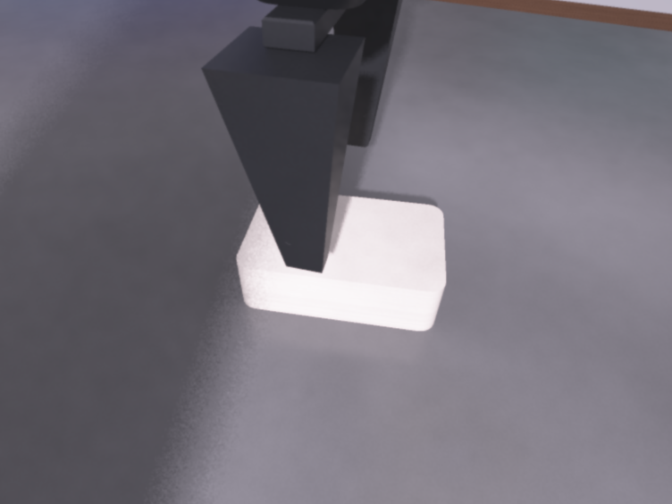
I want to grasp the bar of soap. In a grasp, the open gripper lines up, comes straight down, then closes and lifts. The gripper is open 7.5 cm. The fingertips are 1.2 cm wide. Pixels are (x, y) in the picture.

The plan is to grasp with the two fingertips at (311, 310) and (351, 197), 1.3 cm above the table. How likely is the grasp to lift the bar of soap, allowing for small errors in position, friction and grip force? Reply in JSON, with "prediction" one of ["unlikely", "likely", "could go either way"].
{"prediction": "likely"}
